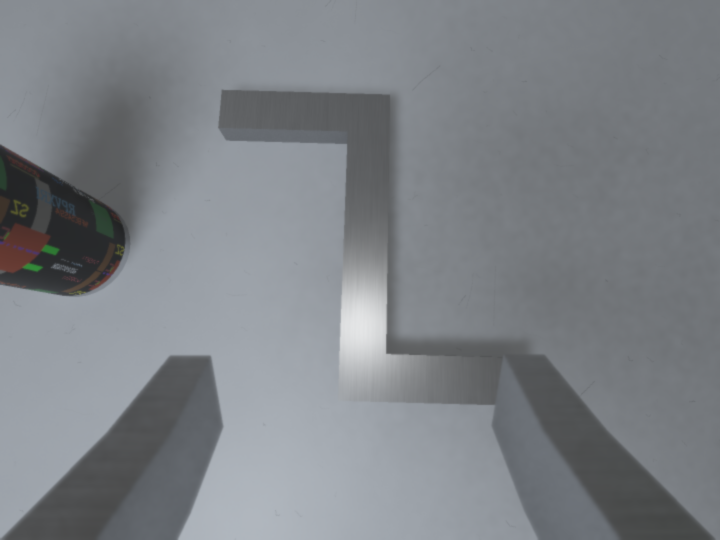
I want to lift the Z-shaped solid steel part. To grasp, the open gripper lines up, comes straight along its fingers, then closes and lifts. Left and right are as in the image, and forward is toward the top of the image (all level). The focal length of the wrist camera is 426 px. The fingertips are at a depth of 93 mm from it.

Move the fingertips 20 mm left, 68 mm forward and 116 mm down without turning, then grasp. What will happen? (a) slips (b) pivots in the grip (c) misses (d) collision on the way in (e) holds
d

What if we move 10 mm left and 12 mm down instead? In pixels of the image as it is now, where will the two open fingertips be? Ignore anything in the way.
(192, 388) and (441, 387)
